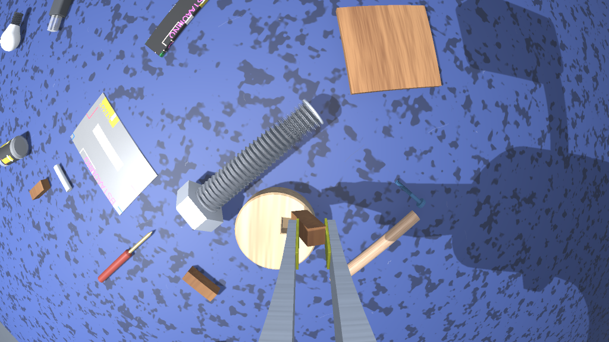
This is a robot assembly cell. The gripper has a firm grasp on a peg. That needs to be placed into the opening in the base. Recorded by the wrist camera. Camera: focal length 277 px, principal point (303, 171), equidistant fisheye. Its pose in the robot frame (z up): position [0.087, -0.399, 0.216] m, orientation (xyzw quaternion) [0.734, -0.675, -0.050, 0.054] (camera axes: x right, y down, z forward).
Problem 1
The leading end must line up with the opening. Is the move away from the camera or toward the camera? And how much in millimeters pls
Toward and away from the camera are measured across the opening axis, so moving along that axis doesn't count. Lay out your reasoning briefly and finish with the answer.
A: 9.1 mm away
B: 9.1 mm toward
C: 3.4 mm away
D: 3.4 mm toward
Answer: Leading end at (299, 218), opening at (290, 226)
Gap along the axis ≈ 9.9 mm
Pushed straight in, it lands at (299, 213)
Its miss has a component of 13.7 px toward the camera
Scale that way ≈ 1.5 px/mm
Offset = 13.7 / 1.5 = 9.1 mm
Answer: A

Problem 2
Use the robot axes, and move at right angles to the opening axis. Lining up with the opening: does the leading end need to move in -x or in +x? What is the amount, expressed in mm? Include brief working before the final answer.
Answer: Move right ≈ -5.1 mm, along [-0.01, -1.00, 0.00]
Move away from the camera ≈ 9.1 mm, along [-1.00, 0.01, 0.00]
x: -5.1 × -0.01 + 9.1 × -1.0 = -9.0 mm
Answer: -x, 9.0 mm

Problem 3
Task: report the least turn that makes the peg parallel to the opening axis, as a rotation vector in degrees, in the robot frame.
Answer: [-19, 0, 0]

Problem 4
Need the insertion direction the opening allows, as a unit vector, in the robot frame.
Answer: [0.00, 0.00, -1.00]

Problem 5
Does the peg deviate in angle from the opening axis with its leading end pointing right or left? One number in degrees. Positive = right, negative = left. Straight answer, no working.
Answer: -19

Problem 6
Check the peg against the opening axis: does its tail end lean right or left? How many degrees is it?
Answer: right, 19°

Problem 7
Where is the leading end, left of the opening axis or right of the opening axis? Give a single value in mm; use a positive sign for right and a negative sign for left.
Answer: 5.1

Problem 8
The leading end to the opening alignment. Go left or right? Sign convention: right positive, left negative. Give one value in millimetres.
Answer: -5.1

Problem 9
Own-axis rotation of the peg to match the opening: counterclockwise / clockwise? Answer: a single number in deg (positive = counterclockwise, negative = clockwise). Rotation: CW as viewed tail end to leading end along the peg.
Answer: -5

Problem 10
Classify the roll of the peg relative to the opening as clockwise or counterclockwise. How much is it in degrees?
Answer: counterclockwise, 5°
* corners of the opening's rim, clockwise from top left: (282, 217), (299, 219), (297, 234), (281, 233)
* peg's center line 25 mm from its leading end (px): (314, 234)
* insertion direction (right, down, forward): [0.00, -0.15, 0.99]
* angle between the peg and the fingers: 25°
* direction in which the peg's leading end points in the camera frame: [-0.32, -0.17, 0.93]
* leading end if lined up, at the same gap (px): (289, 231)
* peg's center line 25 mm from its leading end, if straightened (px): (298, 233)
